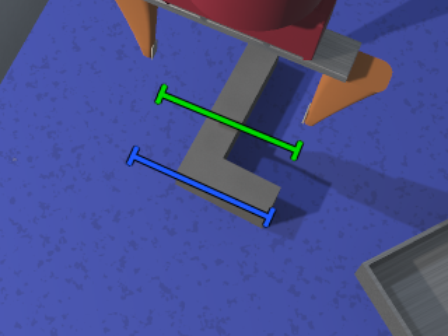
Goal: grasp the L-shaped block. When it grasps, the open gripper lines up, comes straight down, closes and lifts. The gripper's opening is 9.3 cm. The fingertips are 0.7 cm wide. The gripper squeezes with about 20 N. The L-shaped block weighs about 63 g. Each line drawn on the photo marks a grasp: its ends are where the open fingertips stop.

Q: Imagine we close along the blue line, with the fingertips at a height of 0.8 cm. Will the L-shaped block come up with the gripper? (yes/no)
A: no
